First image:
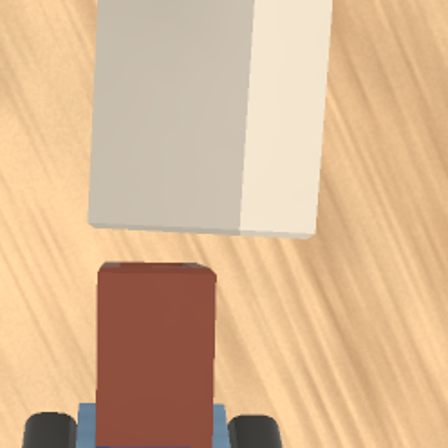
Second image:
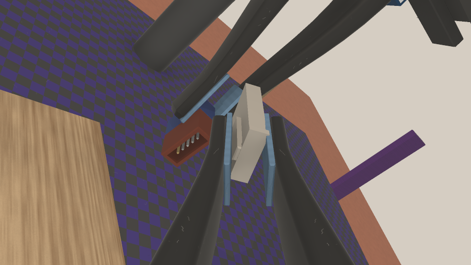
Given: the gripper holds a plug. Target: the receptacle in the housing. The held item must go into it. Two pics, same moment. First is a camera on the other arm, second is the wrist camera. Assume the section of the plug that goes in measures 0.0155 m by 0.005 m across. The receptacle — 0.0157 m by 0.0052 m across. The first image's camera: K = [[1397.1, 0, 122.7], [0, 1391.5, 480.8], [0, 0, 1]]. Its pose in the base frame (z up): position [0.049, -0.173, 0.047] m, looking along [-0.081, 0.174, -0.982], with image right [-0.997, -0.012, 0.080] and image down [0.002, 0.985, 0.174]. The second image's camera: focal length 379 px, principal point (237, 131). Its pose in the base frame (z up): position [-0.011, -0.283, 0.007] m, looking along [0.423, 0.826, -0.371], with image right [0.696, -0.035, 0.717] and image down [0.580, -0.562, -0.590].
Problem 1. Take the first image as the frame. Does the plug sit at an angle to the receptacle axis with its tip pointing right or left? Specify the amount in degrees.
left, 2°
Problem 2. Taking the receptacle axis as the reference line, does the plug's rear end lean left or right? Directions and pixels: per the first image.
right
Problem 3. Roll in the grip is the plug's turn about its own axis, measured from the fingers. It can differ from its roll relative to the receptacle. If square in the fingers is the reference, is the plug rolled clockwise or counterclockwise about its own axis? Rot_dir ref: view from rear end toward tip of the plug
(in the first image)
clockwise
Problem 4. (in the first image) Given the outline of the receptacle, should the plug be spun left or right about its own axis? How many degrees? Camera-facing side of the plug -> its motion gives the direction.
left, 31°
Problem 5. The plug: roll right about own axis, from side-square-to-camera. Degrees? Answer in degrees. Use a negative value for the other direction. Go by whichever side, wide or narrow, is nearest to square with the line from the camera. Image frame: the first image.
35
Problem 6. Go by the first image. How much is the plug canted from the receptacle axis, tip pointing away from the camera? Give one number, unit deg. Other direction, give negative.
0
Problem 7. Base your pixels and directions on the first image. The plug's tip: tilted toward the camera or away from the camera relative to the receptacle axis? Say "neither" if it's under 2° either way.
neither
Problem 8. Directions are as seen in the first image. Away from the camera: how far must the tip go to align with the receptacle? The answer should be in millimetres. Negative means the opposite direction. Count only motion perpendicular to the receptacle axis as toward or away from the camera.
28.2
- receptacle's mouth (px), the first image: (153, 264)
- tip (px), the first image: (193, 233)
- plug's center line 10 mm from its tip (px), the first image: (204, 51)
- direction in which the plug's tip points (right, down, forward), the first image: [-0.05, 0.98, 0.18]
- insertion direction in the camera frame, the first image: [-0.01, 0.98, 0.18]
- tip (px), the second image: (245, 104)
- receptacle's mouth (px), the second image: (187, 148)
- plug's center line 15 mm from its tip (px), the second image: (246, 128)
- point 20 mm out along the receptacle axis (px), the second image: (182, 185)
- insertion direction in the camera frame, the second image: [-0.04, -0.56, 0.83]
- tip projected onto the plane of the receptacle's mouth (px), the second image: (244, 101)
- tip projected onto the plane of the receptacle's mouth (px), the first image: (192, 276)
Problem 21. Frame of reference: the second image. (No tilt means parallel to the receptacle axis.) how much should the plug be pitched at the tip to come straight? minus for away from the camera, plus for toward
+2°
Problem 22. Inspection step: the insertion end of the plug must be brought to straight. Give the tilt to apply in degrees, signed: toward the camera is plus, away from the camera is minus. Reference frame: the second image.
2°
